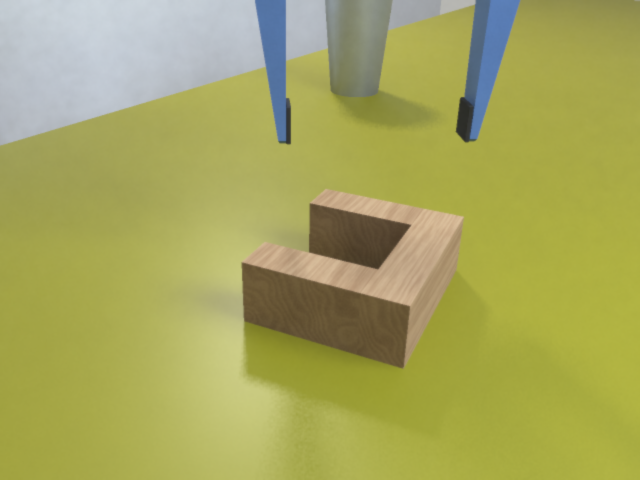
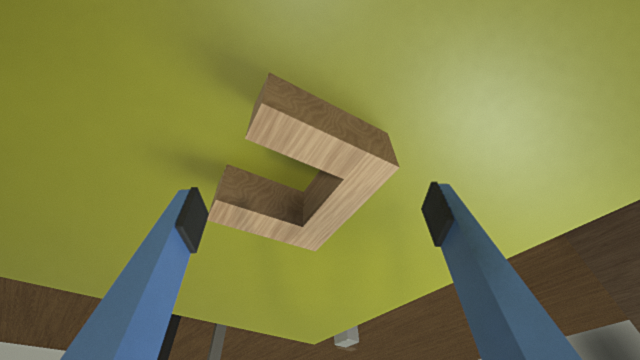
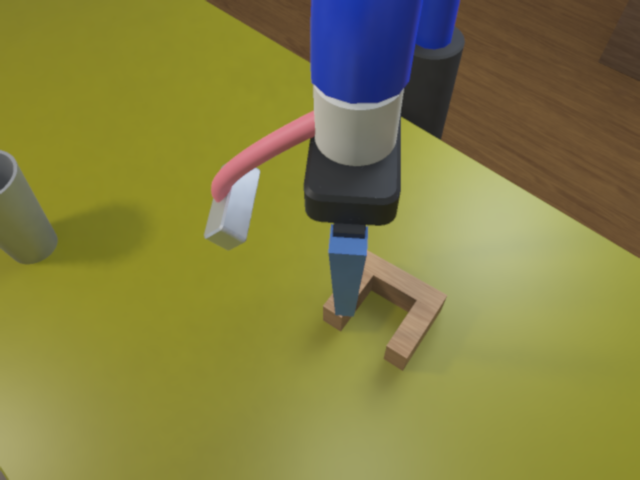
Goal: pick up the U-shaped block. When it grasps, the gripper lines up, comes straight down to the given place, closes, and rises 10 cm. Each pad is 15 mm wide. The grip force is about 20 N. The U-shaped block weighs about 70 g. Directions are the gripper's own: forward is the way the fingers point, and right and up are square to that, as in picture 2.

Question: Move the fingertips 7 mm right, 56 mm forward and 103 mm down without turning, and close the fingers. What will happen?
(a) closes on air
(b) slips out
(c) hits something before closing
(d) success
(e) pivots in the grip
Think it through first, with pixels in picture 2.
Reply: Open fingertips: (271, 236) and (379, 233)
Their height above the table: 9 mm
Way in: clear.
Between the pads: nothing. They close 4 mm to the side of it.
Answer: a

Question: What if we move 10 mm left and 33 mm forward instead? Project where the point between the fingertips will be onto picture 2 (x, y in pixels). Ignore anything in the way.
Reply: (292, 144)

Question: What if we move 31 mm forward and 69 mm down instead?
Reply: (316, 236)

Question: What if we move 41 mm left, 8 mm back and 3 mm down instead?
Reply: (199, 222)

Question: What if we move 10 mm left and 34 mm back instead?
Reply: (283, 286)

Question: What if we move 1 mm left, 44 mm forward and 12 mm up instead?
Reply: (312, 107)

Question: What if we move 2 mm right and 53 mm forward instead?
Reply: (316, 120)

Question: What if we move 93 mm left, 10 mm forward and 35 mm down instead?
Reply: (120, 236)
